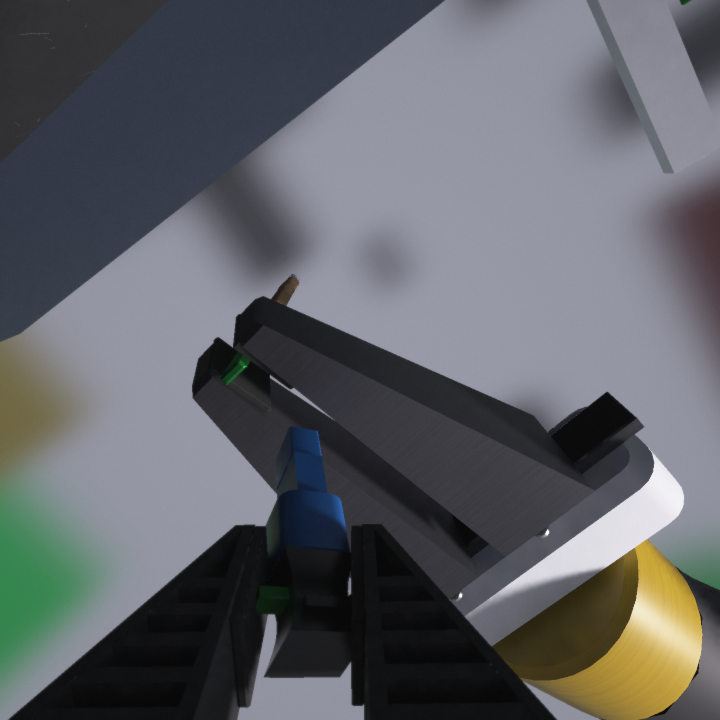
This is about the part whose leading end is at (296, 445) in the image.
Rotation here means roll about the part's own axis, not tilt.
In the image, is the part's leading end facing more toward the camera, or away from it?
away
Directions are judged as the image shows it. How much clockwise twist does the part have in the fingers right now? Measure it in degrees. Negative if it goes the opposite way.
21
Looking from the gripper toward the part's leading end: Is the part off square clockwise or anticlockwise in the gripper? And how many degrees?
clockwise, 21°
